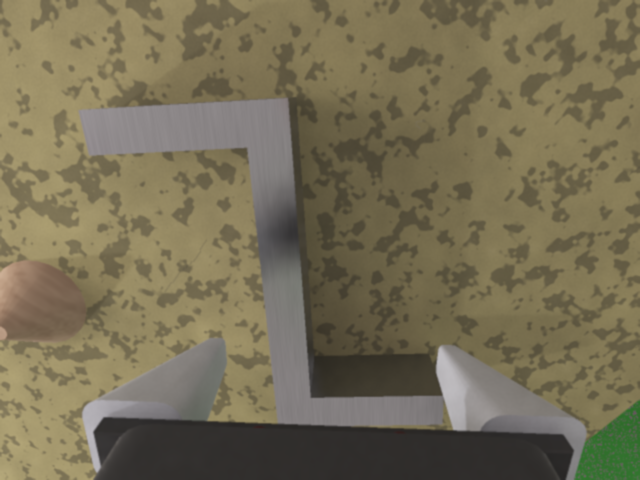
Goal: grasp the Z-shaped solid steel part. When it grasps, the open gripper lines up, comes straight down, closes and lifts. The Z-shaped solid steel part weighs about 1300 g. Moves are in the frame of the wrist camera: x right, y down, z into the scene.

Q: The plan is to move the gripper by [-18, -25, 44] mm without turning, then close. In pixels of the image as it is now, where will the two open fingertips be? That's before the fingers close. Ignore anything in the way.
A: [208, 273] and [370, 277]

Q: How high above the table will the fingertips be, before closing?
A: 20 mm

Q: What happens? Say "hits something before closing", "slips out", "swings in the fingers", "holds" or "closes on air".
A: holds
